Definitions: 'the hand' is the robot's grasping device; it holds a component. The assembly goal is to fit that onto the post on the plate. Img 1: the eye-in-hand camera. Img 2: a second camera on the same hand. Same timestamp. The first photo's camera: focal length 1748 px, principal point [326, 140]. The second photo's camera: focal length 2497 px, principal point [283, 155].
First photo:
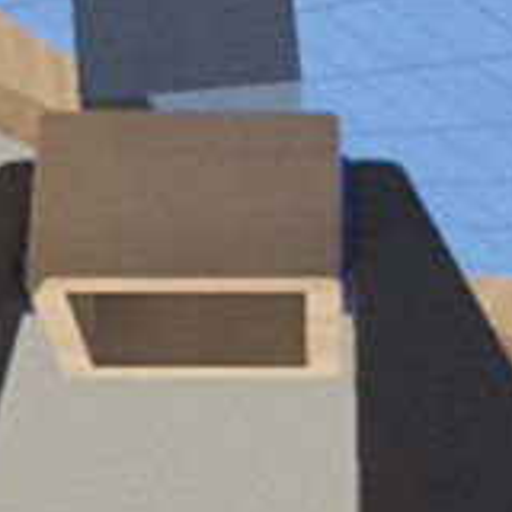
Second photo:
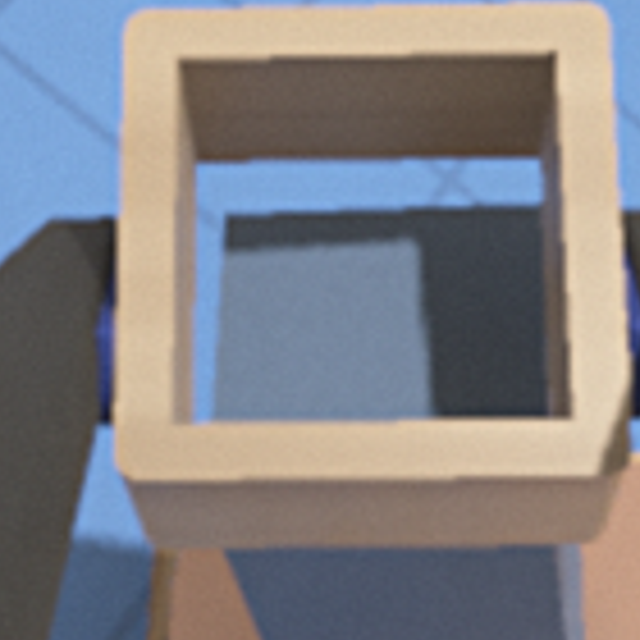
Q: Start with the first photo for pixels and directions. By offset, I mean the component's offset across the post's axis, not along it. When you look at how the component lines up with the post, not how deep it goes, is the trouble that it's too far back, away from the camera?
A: No
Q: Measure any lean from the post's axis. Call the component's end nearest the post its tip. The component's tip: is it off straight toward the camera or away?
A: Away, by 10°.
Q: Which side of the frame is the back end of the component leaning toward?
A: Left
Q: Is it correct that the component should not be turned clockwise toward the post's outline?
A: No
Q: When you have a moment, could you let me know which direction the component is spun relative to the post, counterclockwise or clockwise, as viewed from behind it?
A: Counterclockwise
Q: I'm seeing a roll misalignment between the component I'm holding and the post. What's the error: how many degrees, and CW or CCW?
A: 2° CCW
